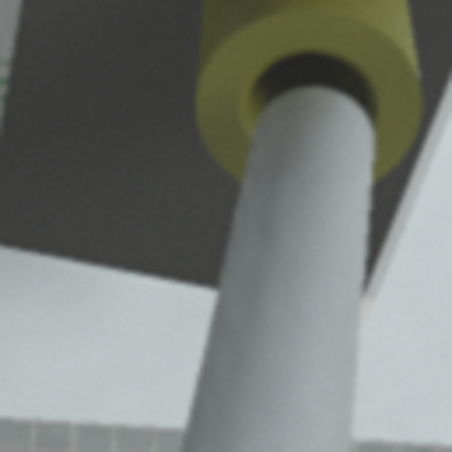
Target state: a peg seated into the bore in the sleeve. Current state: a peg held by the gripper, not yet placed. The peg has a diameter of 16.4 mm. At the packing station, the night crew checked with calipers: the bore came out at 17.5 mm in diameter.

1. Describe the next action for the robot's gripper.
Swing the peg's tail end 5.2° to the right and 6.5° away from the viewer, pivoting on its leading end. Shift the peg 0.5 mm to the left. Then slide it straight in.
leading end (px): (313, 141)
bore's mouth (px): (308, 109)
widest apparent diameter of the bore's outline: 123 px
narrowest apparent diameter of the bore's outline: 103 px
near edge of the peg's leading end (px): (312, 87)
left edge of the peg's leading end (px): (254, 141)
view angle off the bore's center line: 32.8°
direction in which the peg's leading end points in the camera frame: [0.11, -0.50, 0.86]
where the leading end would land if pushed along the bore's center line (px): (312, 108)
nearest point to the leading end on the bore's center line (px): (309, 142)
